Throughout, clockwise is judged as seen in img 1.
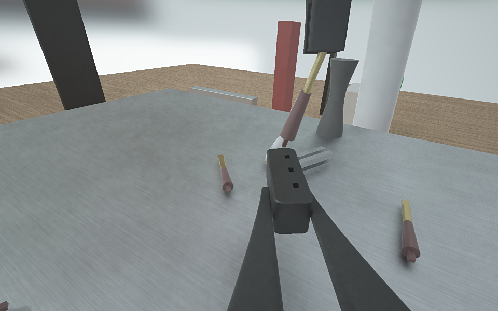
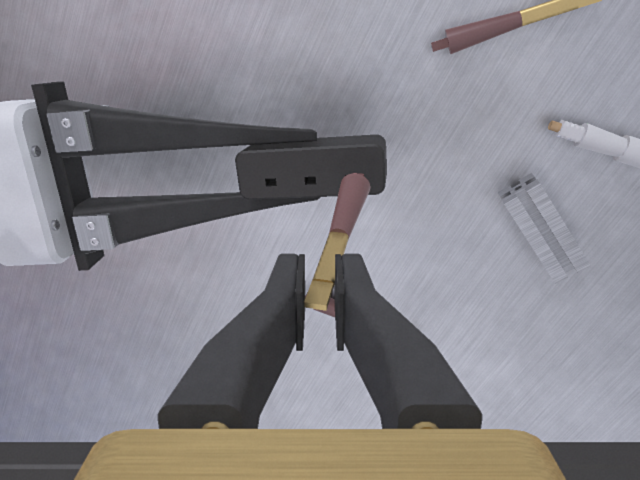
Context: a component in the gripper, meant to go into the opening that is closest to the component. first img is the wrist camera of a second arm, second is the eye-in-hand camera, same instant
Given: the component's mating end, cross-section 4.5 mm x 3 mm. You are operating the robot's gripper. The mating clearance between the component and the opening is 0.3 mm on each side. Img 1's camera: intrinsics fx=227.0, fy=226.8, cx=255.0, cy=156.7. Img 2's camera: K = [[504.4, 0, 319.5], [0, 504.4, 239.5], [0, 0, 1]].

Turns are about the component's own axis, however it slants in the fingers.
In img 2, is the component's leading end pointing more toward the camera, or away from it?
away

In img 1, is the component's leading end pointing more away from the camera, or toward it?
away
